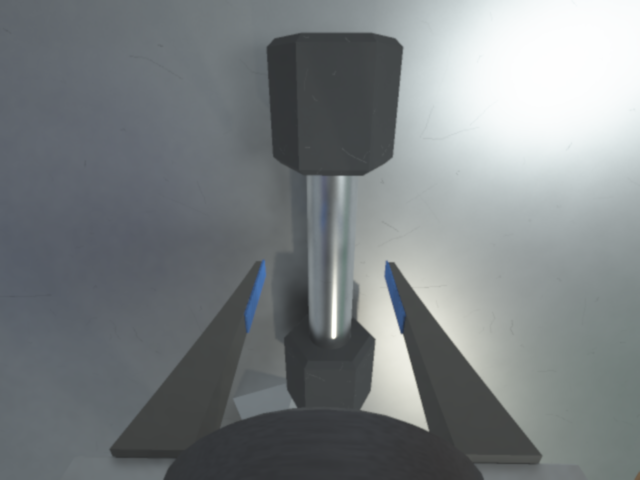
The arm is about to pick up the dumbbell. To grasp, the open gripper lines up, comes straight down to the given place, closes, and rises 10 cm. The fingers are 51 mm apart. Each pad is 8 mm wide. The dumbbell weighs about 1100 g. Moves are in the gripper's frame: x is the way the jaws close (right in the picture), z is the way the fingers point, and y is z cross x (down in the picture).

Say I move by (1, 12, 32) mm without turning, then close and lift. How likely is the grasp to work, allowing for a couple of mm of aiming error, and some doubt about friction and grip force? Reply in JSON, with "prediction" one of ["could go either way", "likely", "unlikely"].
{"prediction": "likely"}
